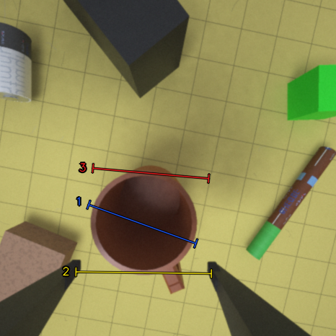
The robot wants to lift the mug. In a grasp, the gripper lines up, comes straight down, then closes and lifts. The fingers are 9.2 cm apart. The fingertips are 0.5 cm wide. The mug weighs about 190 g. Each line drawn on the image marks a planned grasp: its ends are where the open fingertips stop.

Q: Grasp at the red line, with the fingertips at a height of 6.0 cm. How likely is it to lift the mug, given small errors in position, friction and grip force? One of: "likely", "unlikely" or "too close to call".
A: unlikely
